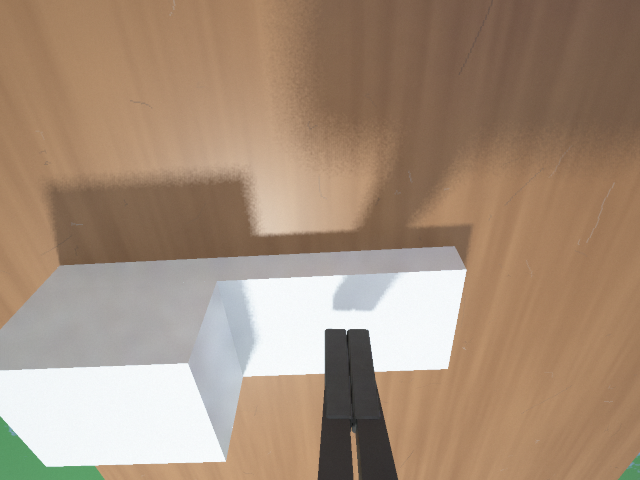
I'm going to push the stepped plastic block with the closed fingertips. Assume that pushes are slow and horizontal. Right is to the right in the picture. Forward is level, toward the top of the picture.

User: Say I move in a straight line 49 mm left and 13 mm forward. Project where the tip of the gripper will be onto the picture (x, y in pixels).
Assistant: (190, 308)

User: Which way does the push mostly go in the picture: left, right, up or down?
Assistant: left

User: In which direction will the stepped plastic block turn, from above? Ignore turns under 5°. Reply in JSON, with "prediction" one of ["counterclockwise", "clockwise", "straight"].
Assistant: {"prediction": "counterclockwise"}
